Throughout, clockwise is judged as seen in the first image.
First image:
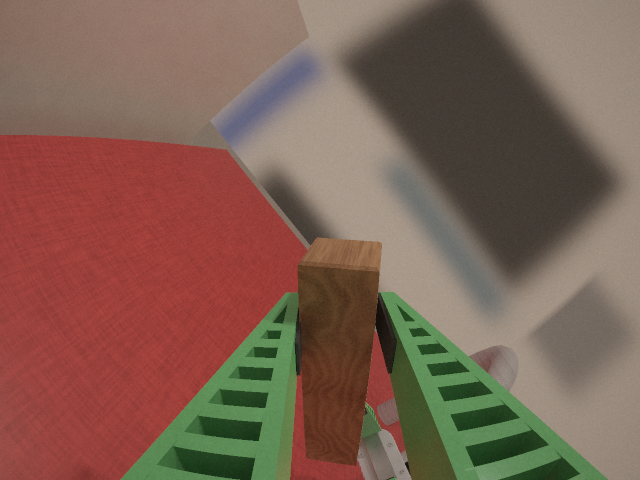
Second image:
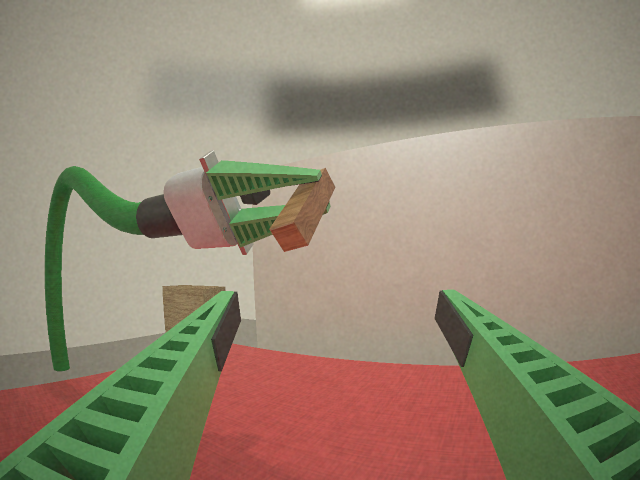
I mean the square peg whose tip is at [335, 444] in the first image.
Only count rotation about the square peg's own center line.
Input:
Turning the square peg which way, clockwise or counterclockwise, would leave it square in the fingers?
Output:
Counterclockwise
